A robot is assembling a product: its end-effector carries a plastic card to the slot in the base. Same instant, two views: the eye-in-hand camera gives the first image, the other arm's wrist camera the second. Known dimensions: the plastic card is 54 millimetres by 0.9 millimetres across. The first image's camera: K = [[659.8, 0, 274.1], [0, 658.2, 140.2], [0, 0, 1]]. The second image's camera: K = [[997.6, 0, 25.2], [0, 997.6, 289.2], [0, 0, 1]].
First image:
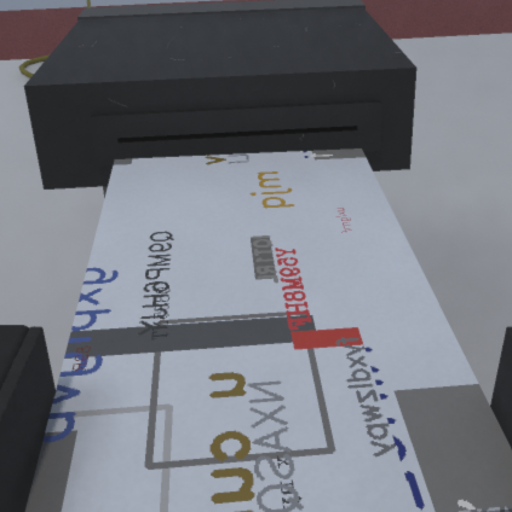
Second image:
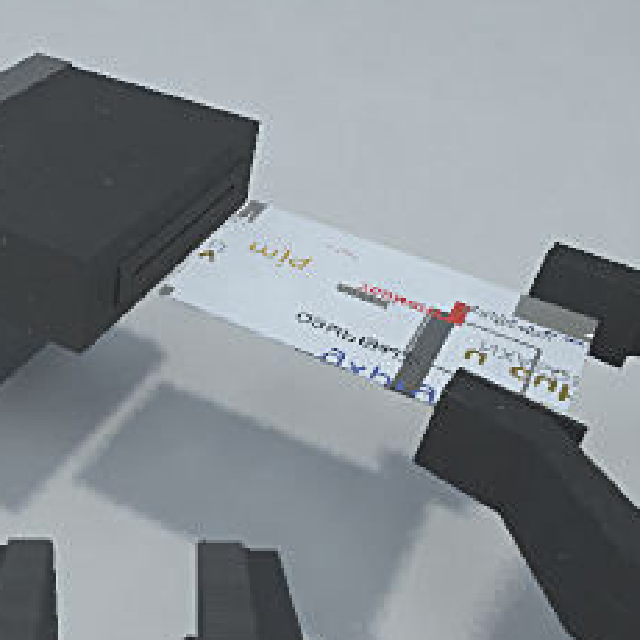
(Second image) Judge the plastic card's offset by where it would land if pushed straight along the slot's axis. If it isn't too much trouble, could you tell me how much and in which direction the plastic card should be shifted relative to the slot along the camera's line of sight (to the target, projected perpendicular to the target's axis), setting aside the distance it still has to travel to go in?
1 mm toward the camera
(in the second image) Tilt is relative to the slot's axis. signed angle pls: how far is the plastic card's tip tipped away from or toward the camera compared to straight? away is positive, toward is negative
-2.3°
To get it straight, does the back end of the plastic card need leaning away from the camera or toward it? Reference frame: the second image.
Toward the camera
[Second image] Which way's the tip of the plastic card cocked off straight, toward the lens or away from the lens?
Toward
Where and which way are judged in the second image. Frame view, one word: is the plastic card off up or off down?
down
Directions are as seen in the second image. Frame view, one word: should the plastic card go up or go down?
up
